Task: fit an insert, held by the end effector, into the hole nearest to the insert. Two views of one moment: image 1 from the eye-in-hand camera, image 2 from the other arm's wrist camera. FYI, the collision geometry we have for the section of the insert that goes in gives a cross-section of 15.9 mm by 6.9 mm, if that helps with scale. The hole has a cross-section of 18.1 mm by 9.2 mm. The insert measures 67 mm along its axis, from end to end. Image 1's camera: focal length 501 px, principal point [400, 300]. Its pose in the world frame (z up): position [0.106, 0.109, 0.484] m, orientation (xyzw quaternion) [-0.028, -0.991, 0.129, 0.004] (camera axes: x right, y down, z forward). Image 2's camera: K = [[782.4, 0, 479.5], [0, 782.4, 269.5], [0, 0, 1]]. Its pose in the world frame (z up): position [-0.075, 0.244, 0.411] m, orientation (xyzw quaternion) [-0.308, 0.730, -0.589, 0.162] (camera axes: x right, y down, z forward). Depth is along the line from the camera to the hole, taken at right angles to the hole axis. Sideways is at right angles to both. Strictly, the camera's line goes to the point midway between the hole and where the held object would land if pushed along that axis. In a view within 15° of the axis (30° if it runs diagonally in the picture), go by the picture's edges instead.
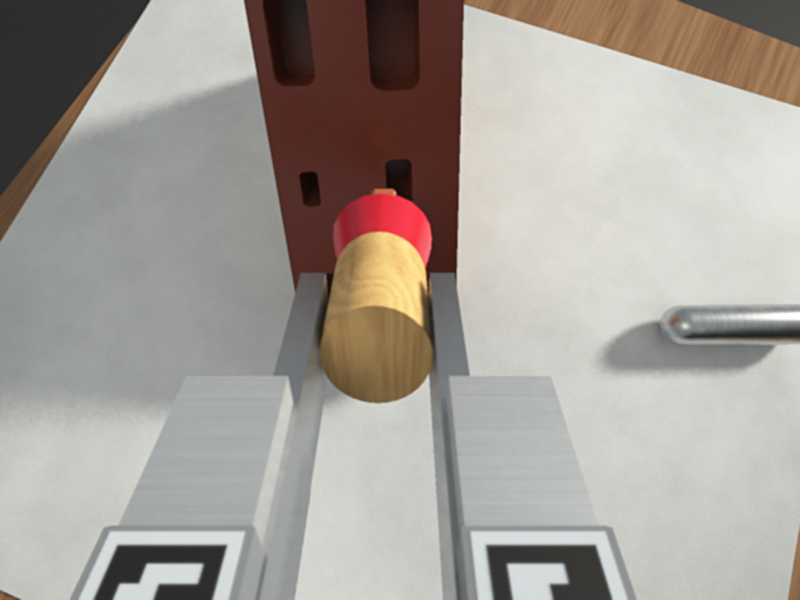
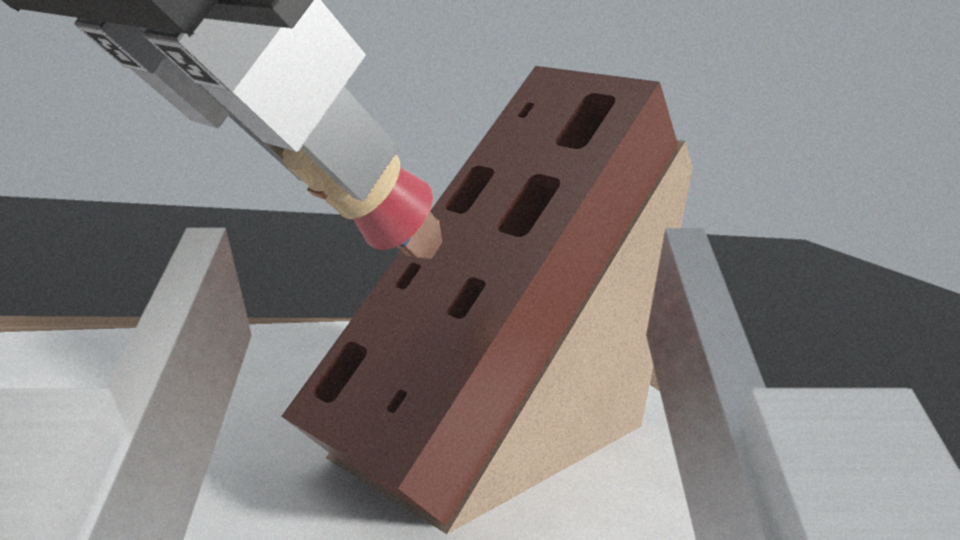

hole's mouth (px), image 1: [399, 184]
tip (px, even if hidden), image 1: [384, 201]
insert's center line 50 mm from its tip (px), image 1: [379, 304]
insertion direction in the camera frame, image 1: [-0.04, -0.53, 0.85]
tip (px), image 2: [433, 249]
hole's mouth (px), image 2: [466, 297]
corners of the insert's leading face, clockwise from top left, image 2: [436, 238], [442, 241], [431, 259], [424, 257]
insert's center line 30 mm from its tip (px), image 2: [386, 202]
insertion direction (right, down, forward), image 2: [0.38, 0.57, 0.73]
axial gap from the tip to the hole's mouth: 24 mm
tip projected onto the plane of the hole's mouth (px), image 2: [460, 286]
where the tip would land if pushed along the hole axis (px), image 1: [383, 175]
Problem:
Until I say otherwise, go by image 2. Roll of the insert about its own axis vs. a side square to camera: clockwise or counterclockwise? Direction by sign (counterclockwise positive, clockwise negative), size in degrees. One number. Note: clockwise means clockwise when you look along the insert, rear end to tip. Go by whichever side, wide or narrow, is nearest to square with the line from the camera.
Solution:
+18
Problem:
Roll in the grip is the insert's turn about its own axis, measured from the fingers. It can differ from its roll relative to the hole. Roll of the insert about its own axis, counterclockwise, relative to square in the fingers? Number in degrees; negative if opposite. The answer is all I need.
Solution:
0
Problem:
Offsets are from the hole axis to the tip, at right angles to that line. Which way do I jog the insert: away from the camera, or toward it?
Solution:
toward
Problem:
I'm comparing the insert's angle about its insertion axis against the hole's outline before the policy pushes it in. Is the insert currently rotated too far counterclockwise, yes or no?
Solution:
No.
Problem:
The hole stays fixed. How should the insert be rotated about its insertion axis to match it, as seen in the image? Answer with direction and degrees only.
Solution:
counterclockwise 2 degrees
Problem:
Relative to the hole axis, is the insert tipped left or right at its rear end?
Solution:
left
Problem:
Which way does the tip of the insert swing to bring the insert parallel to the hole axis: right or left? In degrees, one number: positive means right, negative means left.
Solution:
-7
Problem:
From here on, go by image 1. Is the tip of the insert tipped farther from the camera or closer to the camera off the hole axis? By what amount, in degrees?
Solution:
closer, 6 deg
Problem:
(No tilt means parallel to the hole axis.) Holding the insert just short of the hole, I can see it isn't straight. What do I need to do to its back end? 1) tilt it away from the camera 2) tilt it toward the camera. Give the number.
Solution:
2
